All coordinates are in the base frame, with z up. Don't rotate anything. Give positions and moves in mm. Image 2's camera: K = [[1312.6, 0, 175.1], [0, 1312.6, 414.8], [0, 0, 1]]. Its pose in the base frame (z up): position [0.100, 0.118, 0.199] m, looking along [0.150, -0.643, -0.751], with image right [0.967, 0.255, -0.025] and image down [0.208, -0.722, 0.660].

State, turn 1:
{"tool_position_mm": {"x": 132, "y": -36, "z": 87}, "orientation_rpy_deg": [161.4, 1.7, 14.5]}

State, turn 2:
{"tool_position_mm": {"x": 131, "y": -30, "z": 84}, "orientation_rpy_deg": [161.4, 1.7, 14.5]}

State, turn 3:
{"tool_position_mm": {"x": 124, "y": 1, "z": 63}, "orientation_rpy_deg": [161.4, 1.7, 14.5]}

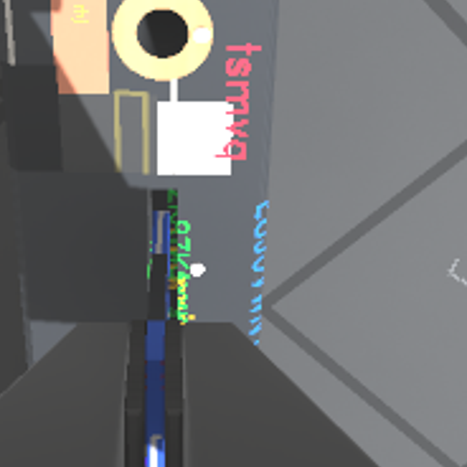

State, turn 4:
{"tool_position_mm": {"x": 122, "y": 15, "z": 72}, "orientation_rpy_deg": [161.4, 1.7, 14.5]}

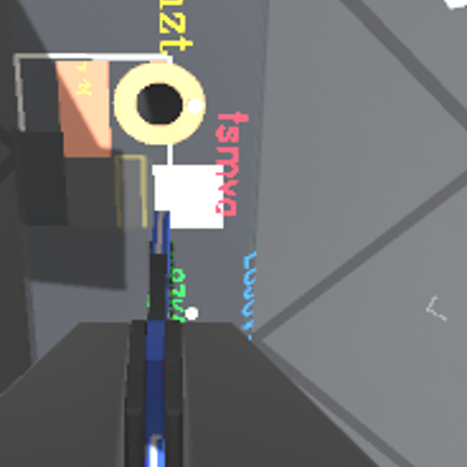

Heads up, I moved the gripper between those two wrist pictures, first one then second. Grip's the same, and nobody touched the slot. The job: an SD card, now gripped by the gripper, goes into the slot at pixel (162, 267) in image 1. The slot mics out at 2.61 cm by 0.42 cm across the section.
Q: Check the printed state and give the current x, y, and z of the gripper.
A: {"x": 122, "y": 15, "z": 72}

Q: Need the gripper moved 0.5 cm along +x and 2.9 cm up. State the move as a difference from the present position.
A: {"x": 5, "y": 0, "z": 29}

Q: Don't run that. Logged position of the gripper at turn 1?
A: {"x": 132, "y": -36, "z": 87}
